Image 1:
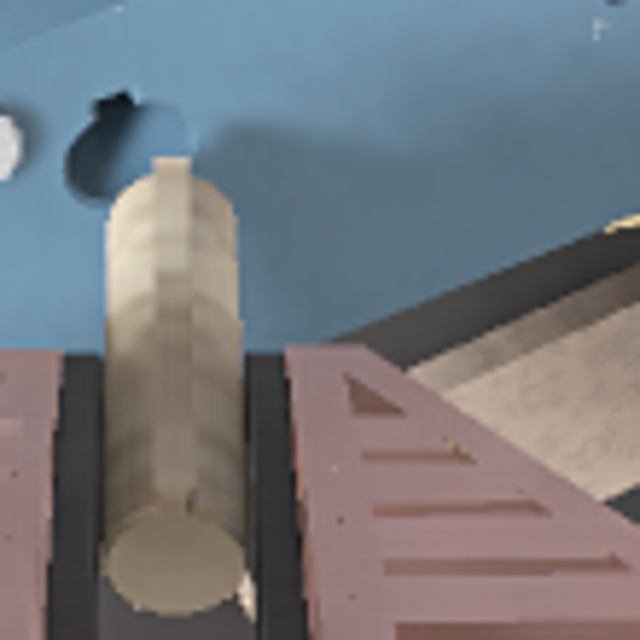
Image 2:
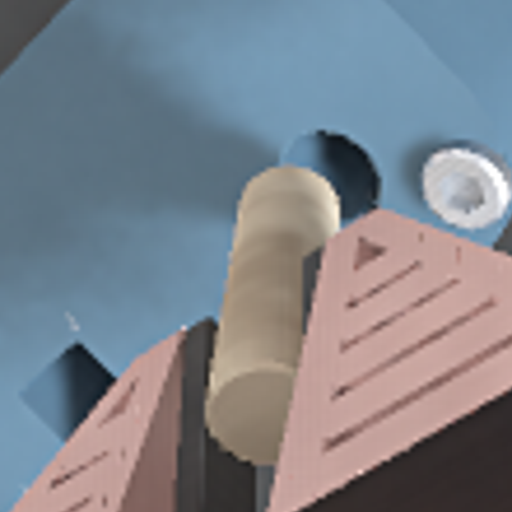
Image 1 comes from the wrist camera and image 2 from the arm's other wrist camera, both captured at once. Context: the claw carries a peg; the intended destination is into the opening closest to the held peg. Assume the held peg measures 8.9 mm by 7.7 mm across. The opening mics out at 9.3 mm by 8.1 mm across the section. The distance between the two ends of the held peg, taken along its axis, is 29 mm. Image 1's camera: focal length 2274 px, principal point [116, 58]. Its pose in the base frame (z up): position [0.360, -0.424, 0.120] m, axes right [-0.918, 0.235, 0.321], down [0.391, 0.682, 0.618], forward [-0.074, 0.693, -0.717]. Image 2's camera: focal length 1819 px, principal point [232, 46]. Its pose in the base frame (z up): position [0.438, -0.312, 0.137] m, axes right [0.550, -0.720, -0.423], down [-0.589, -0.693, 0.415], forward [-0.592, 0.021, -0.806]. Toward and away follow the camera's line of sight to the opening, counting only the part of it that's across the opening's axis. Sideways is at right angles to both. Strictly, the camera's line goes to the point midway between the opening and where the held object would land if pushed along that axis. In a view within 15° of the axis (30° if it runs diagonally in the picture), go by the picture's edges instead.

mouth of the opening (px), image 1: [130, 157]
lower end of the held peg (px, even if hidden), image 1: [171, 220]
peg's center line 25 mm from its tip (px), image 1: [174, 510]
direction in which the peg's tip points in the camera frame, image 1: [0.01, -0.54, 0.84]
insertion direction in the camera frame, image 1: [-0.32, -0.62, 0.72]
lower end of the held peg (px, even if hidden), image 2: [289, 208]
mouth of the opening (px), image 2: [329, 179]
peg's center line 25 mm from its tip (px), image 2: [269, 383]
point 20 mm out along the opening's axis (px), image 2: [221, 313]
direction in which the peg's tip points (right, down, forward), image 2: [0.08, -0.37, 0.93]
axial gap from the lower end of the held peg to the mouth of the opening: 5 mm
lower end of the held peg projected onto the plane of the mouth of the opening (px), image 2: [316, 175]
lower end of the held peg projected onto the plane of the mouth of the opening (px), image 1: [142, 162]

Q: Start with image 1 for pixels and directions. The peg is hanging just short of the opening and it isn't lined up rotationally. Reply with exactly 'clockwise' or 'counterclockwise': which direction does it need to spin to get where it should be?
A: counterclockwise

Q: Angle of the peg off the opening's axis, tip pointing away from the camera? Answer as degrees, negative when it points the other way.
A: 14.4

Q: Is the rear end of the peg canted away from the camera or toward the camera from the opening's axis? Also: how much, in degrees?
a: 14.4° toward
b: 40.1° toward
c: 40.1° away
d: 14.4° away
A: a

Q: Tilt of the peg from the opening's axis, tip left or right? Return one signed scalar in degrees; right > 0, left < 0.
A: 15.5

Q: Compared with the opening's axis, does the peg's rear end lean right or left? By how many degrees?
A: left, 15.5°

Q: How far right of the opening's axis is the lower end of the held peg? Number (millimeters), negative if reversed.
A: 1

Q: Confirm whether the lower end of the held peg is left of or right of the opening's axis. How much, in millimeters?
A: right, 1 mm

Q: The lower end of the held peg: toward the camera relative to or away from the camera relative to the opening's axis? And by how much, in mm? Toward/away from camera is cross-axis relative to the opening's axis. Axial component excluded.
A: away, 1 mm
